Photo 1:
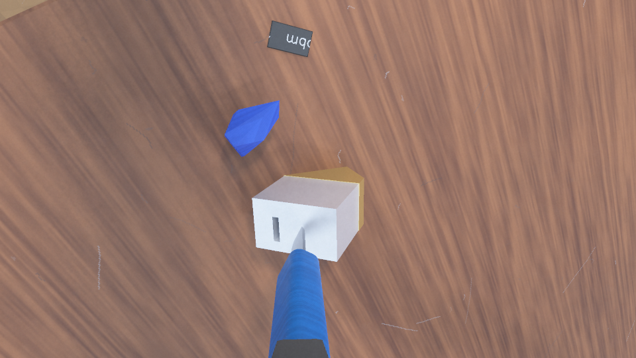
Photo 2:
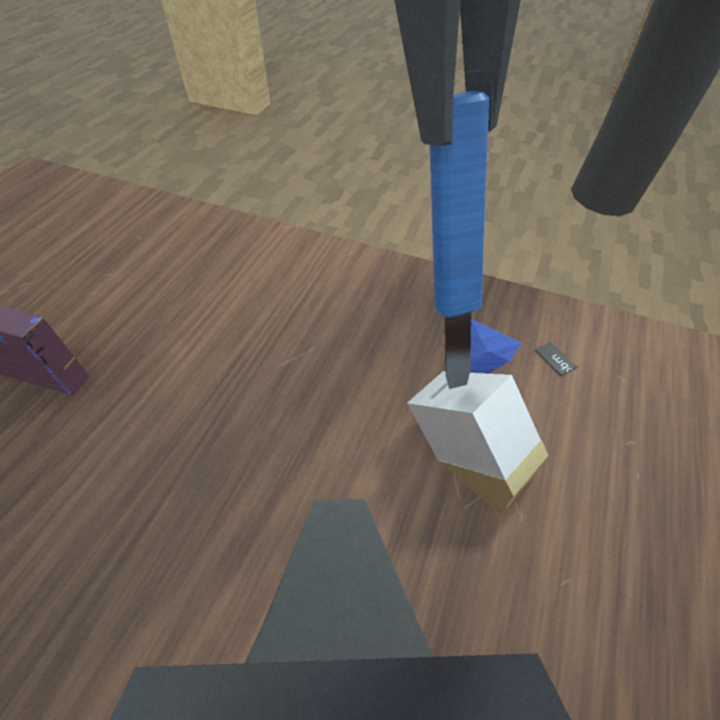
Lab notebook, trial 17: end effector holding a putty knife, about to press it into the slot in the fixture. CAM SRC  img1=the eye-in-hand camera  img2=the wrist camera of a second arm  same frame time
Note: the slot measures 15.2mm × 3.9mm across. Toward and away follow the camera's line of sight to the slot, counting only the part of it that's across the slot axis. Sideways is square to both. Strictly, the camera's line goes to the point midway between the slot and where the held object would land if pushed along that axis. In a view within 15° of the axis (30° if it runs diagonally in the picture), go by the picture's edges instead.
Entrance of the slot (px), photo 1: (276, 229)
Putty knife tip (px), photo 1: (298, 234)
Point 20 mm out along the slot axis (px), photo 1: (258, 245)
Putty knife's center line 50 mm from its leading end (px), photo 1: (298, 274)
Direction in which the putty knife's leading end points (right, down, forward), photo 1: [-0.05, -0.21, 0.98]
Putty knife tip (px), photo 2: (457, 386)
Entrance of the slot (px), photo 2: (439, 390)
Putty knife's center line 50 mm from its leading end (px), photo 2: (458, 301)
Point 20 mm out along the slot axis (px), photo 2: (424, 359)
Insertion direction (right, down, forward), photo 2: [0.47, 0.83, 0.30]
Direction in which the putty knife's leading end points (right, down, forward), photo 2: [0.12, 0.81, 0.57]
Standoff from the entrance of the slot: 3 mm
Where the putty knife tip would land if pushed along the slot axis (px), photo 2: (460, 391)
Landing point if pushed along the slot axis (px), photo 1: (300, 232)
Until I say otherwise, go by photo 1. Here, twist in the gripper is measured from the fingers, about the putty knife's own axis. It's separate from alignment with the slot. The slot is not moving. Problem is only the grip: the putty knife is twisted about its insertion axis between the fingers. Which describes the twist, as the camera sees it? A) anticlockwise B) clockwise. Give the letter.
B
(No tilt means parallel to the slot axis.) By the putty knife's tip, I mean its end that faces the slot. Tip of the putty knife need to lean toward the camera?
Yes
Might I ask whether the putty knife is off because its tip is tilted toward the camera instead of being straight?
No
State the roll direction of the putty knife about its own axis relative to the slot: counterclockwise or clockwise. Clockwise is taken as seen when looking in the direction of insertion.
Clockwise
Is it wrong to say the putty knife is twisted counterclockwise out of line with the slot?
Yes
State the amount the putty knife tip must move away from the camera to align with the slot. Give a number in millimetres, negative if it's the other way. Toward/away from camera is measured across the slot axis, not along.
11
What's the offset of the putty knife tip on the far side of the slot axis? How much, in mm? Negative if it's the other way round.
-11
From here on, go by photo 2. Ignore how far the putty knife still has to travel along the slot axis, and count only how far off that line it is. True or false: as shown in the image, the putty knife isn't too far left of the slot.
True
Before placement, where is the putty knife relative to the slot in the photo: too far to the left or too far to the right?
It's too far to the right.
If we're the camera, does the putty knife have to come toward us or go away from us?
away from us
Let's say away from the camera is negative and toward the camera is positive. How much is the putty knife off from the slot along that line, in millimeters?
+12 mm
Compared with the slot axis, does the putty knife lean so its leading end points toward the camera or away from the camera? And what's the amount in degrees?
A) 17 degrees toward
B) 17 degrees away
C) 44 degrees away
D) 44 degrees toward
B
